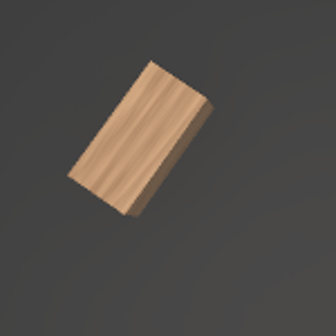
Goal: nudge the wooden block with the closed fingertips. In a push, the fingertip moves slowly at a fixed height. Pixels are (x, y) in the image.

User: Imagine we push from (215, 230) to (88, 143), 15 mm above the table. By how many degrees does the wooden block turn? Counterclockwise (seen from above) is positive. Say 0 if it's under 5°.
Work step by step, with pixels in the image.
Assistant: In the image, it goes mostly left.
The center of mass is at (144, 140).
The push's line passes below the center of mass.
Pushing left, below the center of mass, turns it clockwise.
Answer: -66
